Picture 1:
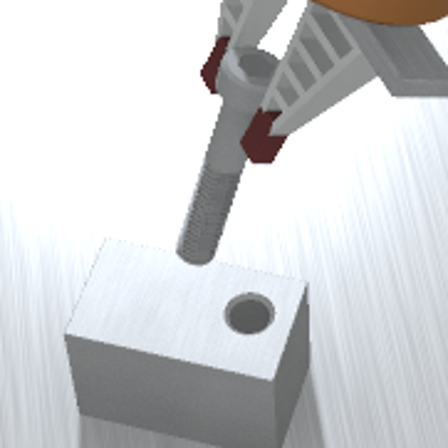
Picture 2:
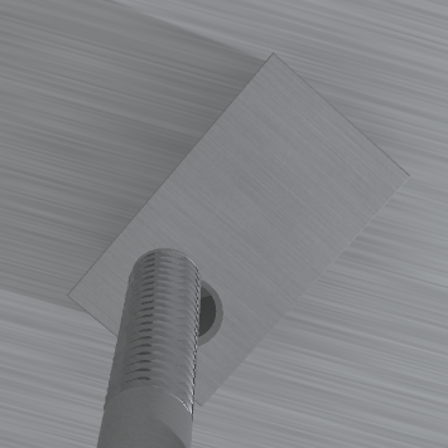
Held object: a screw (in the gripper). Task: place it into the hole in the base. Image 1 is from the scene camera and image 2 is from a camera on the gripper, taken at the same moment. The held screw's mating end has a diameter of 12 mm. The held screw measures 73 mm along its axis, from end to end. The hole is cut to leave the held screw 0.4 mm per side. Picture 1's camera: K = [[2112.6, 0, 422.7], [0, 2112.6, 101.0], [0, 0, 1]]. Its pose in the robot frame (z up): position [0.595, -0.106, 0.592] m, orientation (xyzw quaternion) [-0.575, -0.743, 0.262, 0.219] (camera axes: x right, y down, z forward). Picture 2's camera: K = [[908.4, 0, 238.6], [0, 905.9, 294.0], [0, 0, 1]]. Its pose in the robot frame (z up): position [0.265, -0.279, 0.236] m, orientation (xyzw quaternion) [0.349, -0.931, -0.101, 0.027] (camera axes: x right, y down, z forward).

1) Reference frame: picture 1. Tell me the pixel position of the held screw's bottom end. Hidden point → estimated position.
(194, 252)
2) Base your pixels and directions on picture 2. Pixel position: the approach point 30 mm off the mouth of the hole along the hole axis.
(173, 349)
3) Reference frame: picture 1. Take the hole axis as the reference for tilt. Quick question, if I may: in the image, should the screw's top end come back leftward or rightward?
It should come back 17° leftward.
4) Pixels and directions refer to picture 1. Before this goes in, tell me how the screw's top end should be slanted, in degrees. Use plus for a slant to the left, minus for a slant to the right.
+17°
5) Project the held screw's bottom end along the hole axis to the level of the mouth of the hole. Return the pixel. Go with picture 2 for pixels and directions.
(185, 240)
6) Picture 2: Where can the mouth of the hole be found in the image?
(185, 312)
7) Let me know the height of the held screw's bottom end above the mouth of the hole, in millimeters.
42
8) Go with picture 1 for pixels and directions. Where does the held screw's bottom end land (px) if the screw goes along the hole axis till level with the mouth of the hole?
(202, 332)
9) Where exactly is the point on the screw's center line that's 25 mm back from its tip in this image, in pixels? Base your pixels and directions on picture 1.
(214, 191)
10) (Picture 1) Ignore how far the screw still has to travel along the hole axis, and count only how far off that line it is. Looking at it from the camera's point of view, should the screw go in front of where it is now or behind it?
behind
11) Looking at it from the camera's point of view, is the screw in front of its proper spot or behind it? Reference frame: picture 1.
front
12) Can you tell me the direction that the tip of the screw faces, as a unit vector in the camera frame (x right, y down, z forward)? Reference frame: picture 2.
[-0.01, -0.51, 0.86]
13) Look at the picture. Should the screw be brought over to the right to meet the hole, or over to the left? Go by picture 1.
right
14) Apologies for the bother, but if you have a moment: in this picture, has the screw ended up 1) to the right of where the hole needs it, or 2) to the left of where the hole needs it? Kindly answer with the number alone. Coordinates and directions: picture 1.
2
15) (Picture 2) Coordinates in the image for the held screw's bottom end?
(165, 278)
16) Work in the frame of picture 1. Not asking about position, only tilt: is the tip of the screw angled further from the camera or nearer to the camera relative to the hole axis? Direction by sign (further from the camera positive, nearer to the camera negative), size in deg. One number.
-8
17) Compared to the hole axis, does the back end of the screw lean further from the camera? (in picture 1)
Yes
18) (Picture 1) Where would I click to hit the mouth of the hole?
(249, 313)
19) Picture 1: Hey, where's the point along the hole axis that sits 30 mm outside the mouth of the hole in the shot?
(245, 257)
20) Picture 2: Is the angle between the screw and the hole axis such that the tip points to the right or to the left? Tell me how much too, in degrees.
1 degree left
